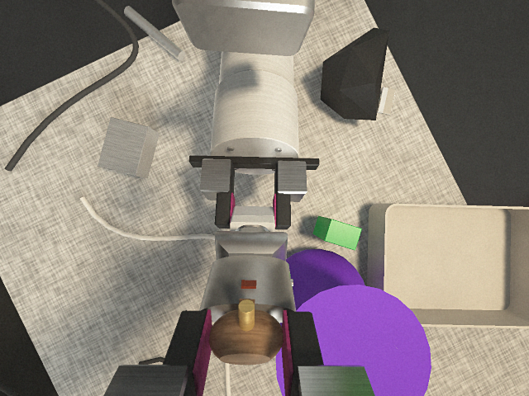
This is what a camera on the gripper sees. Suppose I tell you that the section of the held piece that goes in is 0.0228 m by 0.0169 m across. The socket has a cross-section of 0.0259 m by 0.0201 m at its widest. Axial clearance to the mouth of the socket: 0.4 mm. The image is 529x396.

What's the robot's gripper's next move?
It's lined up and straight, so slide it straight in.
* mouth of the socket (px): (252, 237)
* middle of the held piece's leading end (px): (252, 237)
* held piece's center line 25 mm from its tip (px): (250, 261)
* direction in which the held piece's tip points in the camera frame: [-0.01, -0.41, 0.91]
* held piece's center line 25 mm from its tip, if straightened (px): (250, 261)
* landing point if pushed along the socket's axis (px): (252, 236)
